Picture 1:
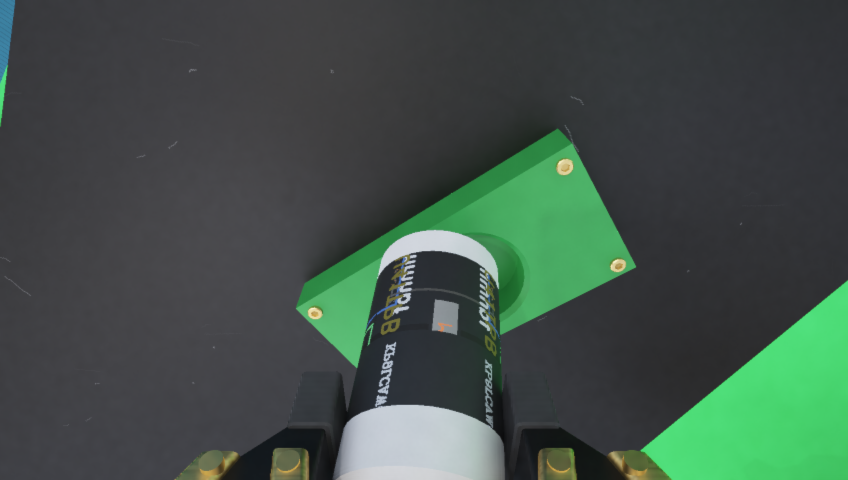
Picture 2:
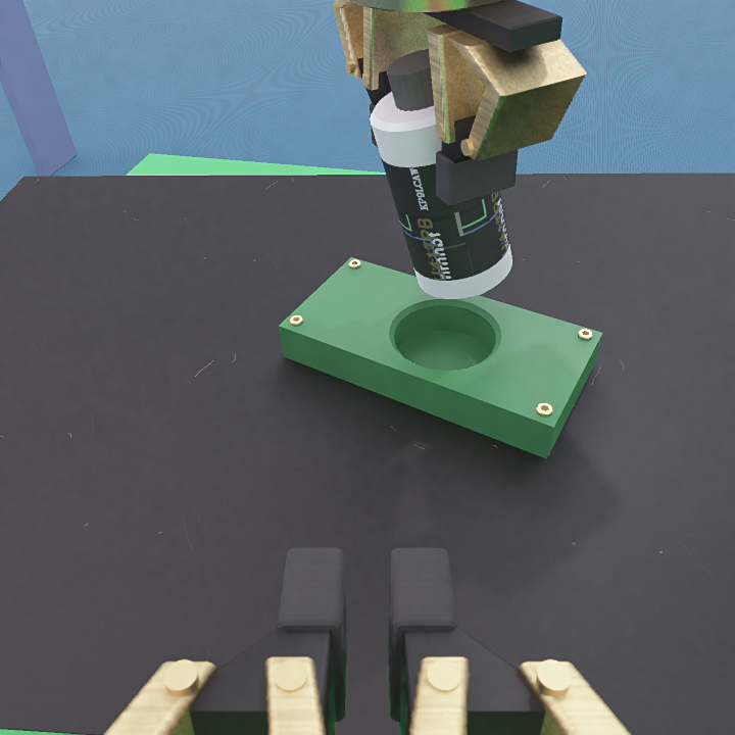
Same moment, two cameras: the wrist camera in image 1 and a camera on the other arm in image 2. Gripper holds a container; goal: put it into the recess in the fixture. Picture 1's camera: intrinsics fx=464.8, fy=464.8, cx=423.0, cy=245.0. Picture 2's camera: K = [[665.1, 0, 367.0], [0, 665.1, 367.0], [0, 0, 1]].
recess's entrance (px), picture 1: (471, 284)
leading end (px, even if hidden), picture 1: (438, 270)
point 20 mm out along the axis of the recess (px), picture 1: (477, 317)
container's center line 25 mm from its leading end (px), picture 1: (433, 330)
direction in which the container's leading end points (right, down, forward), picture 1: [0.09, -0.68, 0.73]
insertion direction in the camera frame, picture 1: [-0.02, -0.50, 0.87]
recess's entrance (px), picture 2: (444, 332)
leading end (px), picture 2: (465, 272)
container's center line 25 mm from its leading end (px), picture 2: (452, 220)
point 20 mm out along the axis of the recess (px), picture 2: (446, 292)
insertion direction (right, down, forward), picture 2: [0.04, 0.73, 0.68]
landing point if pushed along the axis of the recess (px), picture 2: (462, 302)
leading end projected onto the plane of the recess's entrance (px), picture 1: (437, 247)

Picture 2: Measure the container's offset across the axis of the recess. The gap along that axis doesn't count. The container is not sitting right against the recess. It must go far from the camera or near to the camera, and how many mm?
Near to the camera, by 20 mm.

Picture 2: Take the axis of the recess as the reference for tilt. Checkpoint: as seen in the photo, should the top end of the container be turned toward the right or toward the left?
right

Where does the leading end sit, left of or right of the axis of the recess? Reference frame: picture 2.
right

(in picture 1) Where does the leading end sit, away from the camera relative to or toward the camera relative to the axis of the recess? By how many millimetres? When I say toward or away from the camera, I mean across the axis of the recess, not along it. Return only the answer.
19 mm toward
